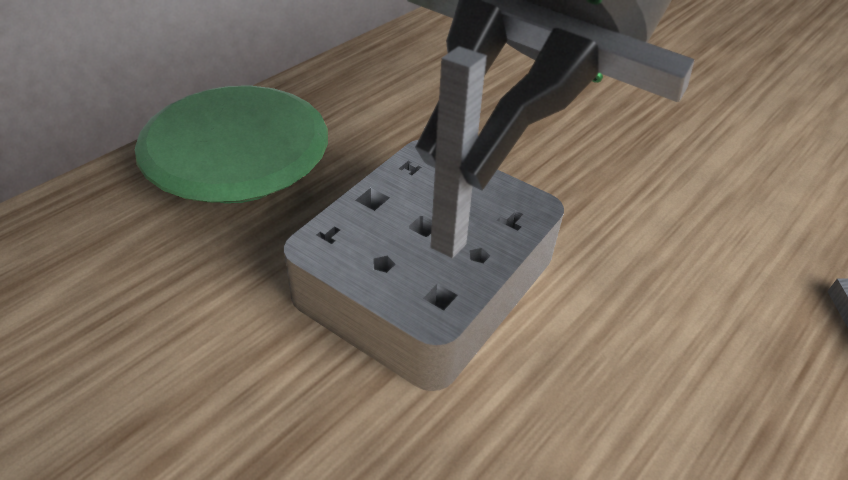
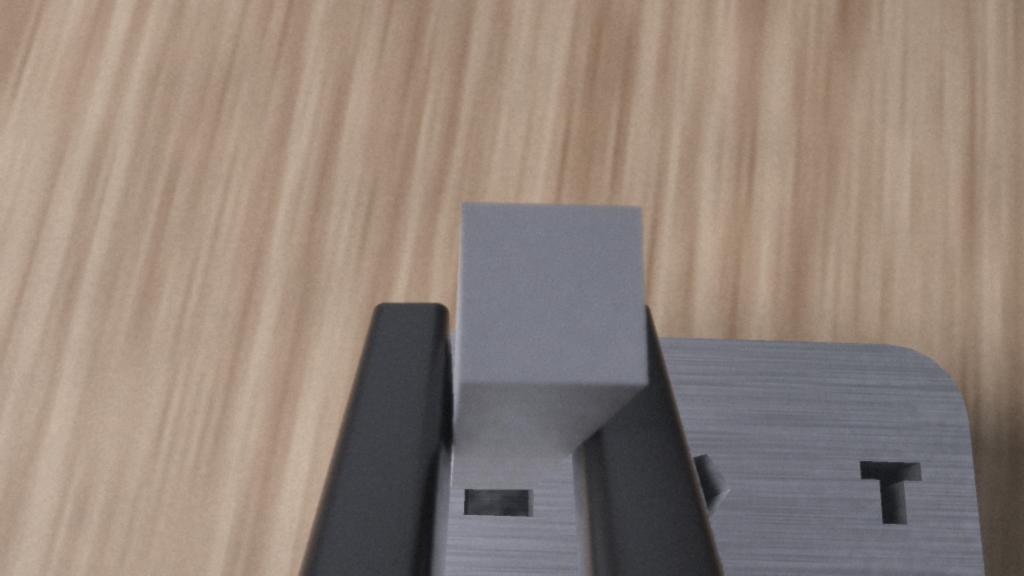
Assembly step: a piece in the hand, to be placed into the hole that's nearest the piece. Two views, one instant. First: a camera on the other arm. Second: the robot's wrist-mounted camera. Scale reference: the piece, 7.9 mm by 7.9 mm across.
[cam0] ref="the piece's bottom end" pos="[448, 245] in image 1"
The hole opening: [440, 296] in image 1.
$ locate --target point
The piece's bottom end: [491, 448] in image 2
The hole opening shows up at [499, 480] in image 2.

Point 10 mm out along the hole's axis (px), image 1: [442, 276]
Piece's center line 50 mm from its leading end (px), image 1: [460, 99]
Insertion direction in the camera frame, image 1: [-0.04, 0.70, 0.71]
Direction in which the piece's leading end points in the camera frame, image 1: [-0.03, 0.75, 0.67]
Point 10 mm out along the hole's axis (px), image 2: [500, 469]
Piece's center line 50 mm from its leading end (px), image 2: [531, 346]
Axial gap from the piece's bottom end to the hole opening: 0.0247 m
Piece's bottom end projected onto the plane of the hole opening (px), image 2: [491, 480]
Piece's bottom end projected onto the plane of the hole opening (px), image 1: [443, 298]
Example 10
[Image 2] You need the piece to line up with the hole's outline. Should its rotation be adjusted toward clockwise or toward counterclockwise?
It should be adjusted toward clockwise.
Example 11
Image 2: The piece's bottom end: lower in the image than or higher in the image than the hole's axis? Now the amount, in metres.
0.0000 m
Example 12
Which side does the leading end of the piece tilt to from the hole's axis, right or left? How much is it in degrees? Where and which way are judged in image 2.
Left, 2°
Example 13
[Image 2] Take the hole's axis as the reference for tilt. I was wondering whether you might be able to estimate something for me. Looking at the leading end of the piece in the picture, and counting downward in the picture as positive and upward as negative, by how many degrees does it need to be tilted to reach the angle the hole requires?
+3°
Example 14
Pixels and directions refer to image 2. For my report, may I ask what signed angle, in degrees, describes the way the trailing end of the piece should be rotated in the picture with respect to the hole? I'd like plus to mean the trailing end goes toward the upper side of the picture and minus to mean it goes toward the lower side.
+3°
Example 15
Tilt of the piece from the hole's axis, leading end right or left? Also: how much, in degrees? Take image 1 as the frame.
Right, 1°
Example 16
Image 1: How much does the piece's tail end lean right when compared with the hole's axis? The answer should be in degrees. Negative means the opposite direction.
-1
